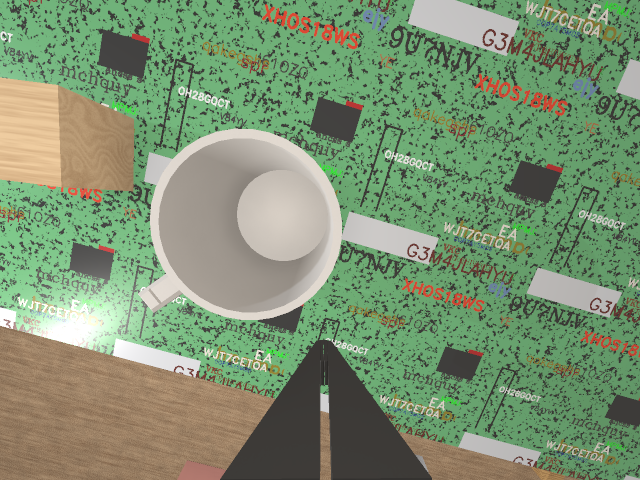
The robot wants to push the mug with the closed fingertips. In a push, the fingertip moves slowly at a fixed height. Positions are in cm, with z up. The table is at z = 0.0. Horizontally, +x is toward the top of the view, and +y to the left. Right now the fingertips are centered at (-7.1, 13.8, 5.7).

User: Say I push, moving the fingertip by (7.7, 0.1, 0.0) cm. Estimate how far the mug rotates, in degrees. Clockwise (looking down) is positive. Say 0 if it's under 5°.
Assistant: -30

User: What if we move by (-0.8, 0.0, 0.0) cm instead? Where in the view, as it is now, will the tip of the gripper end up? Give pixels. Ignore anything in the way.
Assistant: (323, 363)

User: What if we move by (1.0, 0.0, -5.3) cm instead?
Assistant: (323, 301)
